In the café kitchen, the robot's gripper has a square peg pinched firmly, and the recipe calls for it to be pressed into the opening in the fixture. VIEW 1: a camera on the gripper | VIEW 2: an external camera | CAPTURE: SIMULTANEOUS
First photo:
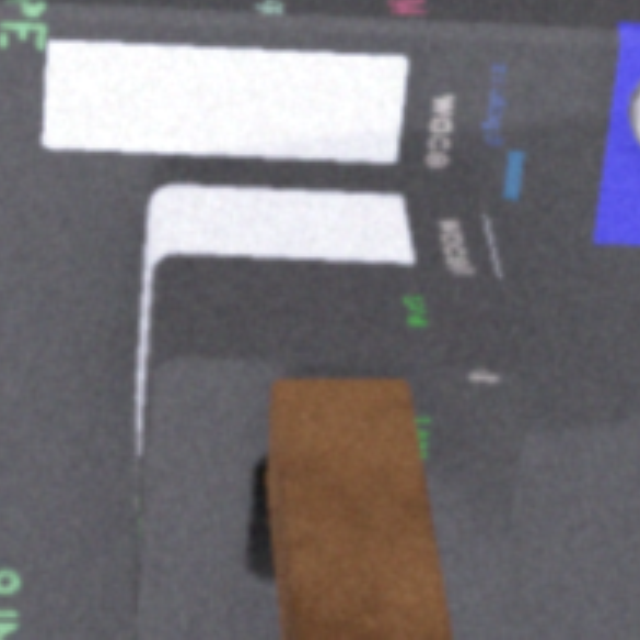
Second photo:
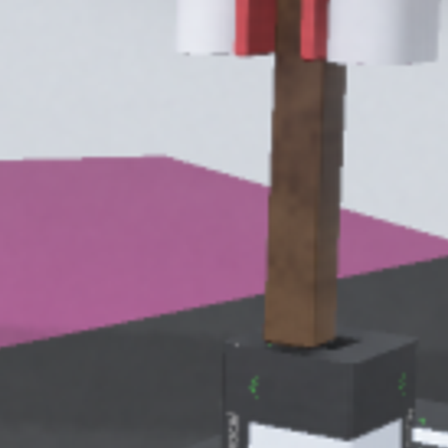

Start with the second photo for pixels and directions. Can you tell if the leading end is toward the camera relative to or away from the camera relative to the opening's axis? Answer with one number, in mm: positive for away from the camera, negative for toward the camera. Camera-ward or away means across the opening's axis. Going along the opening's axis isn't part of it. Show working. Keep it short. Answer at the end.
The second photo: leading end at [299, 341], opening at [321, 340]
The first photo: leading end at [337, 432], opening at [327, 520]
Let g be the gap along the axis, d the offset away from the second photo's camera, and s the offset to the right in the second photo
s ≈ -3.6 mm
In the second photo it looks -0.4 mm out along the axis: 0.98 g + 0.21 d = -0.4
In the first photo it looks -5.3 mm out along the axis: 0.62 g + 0.75 d + 0.25 s = -5.3
Solving: g = 1.0 mm, d = -6.7 mm
Final answer: -6.7

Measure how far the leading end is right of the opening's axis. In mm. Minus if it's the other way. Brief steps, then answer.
Leading end at [299, 341], opening at [321, 340]
Gap along the axis ≈ 1.1 mm
Pushed straight in, it lands at [298, 348]
Its miss has a component of 22.8 px left
Scale that way ≈ 6.35 px/mm
Offset = 22.8 / 6.35 = 3.6 mm
Final answer: -3.6
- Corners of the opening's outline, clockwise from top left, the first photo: [256, 453], [411, 460], [397, 586], [245, 580]
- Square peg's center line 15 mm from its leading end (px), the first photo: [358, 591]
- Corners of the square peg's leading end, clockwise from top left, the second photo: [266, 342], [288, 334], [331, 340], [310, 349]
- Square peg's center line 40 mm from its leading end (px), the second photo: [309, 85]
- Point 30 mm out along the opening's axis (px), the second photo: [330, 153]
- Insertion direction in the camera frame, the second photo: [-0.03, 0.98, 0.19]
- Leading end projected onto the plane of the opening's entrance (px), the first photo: [336, 421]
